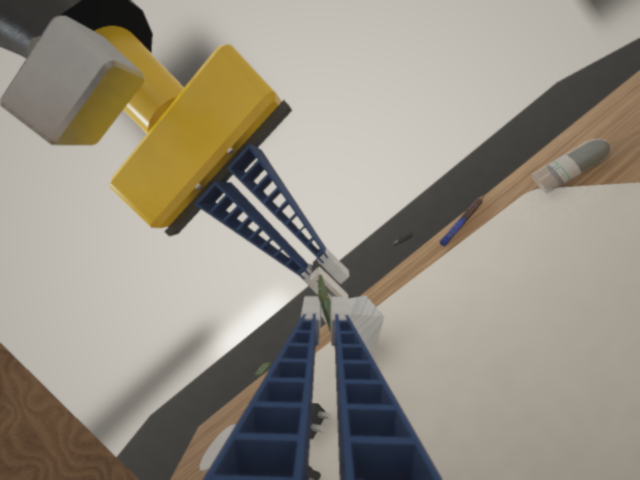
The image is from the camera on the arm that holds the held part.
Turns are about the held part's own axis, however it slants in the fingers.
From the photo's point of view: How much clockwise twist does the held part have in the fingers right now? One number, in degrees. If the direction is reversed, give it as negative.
-17.3
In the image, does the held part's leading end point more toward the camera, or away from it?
away
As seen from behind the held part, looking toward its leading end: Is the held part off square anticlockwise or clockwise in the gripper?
anticlockwise
